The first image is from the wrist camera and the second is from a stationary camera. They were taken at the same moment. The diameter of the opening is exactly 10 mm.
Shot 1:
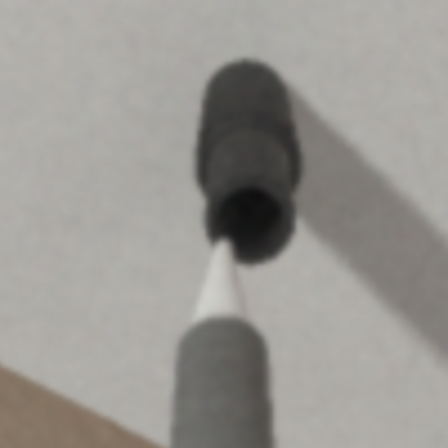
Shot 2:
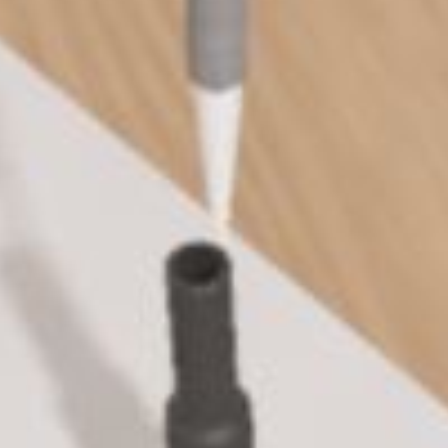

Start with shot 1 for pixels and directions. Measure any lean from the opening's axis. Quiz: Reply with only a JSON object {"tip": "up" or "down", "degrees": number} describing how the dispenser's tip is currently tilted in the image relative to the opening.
{"tip": "up", "degrees": 6}
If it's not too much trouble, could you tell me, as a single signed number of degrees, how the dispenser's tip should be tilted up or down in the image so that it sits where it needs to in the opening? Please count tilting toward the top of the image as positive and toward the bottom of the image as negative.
-6°
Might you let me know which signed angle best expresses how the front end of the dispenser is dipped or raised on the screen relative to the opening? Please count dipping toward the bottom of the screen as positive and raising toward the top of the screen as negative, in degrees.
-6°
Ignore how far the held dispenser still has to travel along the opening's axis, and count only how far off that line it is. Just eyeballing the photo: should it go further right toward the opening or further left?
It should go further right.
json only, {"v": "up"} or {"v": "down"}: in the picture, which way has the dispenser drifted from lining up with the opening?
{"v": "down"}
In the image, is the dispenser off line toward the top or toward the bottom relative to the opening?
Toward the bottom
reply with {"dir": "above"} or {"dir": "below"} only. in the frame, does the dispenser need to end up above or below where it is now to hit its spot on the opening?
{"dir": "above"}
